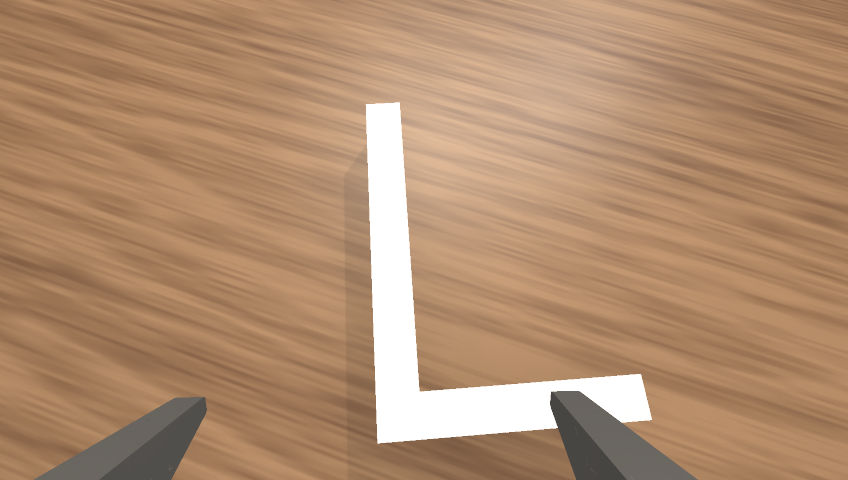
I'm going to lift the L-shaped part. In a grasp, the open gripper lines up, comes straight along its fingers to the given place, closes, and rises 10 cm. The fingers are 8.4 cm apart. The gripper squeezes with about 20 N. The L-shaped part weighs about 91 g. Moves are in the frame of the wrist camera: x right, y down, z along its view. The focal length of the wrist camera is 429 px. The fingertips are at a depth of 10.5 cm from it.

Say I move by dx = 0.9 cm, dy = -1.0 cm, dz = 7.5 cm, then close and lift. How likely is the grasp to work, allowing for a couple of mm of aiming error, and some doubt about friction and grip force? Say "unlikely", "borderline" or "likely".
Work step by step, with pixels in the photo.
Open fingertips: [319, 311] and [519, 309]
Their height above the table: 1.6 cm
Way in: clear.
The fingers overlap it by 1.5 cm from their tips.
Width at the pads: 1.6 cm
Once gripped, the pads press on it head-on.
Weight: about 91 g
Center of mass: [437, 308]
The pads can hold that.
Answer: likely
